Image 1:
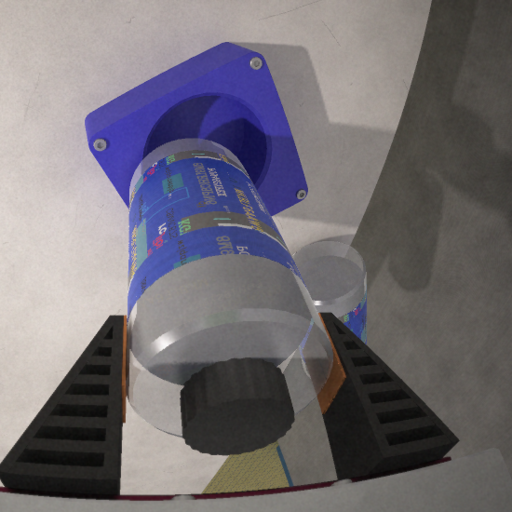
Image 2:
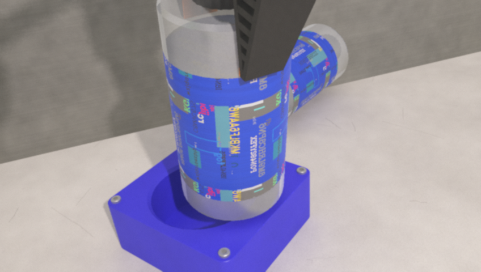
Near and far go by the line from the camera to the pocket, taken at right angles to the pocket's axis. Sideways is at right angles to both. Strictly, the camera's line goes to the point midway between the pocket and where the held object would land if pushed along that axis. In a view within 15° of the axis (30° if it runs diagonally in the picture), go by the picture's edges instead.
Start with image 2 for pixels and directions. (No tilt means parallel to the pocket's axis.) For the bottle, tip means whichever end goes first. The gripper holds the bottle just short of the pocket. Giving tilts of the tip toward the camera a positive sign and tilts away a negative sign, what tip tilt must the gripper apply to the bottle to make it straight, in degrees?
+8.3°
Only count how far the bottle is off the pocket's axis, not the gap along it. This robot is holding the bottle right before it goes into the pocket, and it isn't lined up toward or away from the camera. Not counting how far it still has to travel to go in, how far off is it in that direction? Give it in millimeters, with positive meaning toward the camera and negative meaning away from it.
+5.5 mm
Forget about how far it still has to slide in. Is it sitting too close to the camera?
Yes
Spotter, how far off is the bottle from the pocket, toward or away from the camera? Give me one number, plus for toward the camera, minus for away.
+5.5 mm
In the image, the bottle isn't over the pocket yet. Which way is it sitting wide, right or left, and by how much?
Right, 18.1 mm
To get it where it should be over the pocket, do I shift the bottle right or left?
left
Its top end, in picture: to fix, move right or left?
left
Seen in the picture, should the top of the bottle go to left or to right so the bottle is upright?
left
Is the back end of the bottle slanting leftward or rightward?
It slants rightward.
